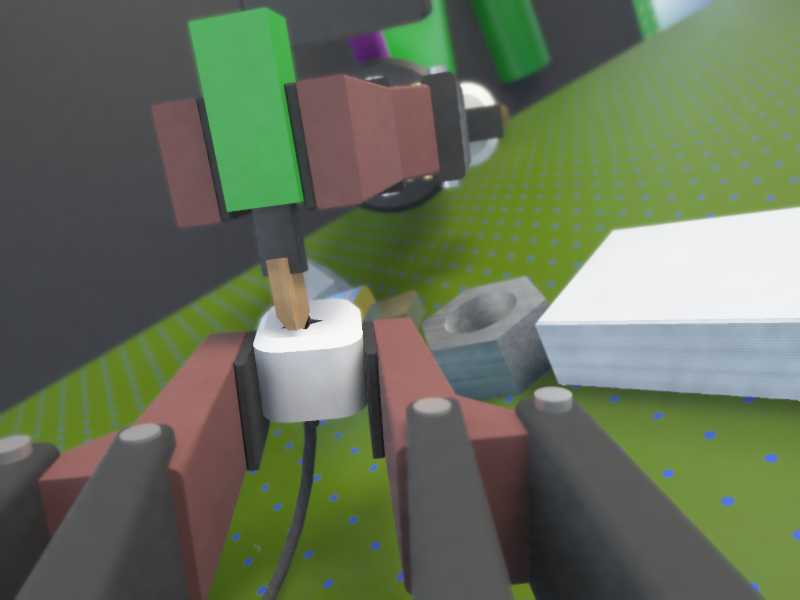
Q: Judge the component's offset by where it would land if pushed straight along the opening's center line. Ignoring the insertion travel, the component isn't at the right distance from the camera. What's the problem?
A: It's too close to the camera.
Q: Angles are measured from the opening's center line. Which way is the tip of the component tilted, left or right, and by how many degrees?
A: Right, 4 degrees
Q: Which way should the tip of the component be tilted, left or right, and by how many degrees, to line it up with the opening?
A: Left, 4 degrees
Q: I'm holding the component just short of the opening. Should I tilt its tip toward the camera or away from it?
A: Away from the camera.
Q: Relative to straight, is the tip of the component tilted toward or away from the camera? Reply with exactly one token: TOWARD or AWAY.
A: TOWARD
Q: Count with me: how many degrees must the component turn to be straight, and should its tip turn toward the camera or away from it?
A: 5 degrees, away from the camera.
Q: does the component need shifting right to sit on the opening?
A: yes
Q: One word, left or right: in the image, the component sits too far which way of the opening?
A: left
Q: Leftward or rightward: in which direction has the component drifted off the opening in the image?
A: Leftward
